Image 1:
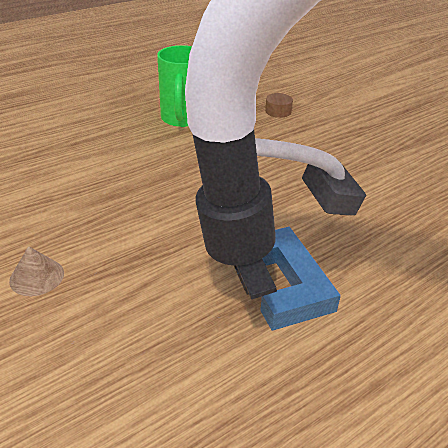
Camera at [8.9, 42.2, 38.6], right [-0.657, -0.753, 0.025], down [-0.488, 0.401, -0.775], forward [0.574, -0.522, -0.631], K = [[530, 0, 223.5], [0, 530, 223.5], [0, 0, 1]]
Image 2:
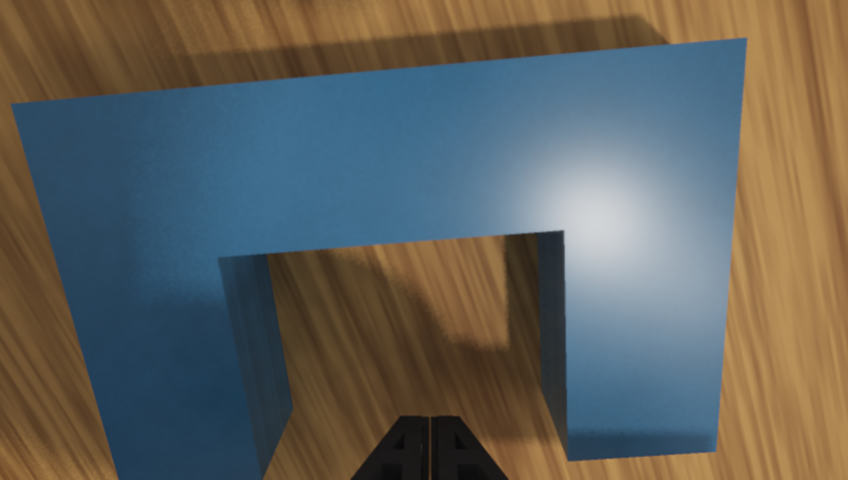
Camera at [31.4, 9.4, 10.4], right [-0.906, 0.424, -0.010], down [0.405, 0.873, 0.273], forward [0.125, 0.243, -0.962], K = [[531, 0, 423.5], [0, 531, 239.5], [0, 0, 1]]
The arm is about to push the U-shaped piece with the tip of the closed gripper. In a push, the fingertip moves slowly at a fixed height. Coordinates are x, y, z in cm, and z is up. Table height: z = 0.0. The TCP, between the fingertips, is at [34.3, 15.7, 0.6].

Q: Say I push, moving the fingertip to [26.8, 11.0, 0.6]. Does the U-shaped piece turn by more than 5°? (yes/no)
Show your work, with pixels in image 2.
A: The push goes from [429, 426] to [705, 56].
In image 2, it goes mostly up.
The center of mass is at [394, 237]. Projected to the push's height, it's at [396, 229].
The push's line passes right of the center of mass.
Pushing up, right of the center of mass, turns it counterclockwise.
Answer: yes
